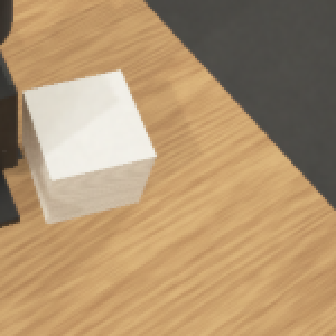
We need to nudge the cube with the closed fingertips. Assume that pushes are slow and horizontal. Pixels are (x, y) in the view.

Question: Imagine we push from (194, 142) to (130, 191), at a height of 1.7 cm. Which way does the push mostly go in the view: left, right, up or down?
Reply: left

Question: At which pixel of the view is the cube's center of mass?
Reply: (83, 148)

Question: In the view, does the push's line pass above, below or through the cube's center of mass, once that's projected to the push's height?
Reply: Below it

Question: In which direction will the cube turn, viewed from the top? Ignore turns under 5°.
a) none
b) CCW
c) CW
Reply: c
